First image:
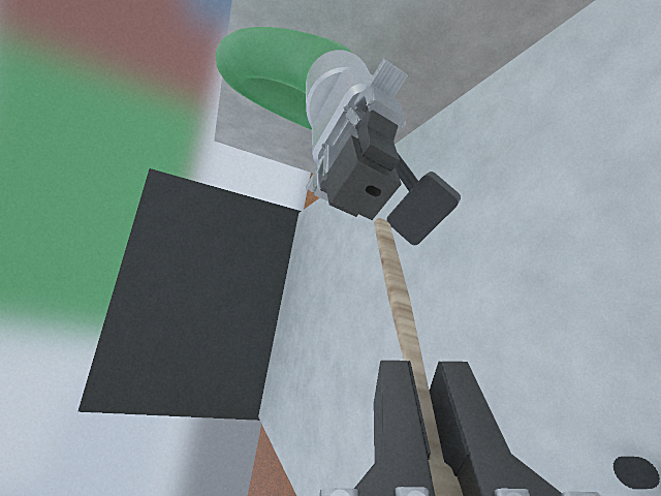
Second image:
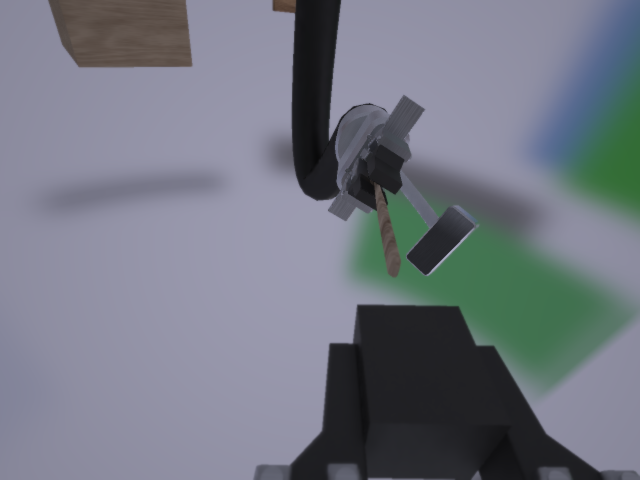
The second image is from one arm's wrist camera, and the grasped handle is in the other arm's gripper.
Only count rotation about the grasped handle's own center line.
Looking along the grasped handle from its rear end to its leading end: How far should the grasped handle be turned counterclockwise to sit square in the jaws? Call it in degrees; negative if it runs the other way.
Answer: 21
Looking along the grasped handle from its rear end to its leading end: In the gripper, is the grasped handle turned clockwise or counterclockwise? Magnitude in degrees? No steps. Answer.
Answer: 21° clockwise
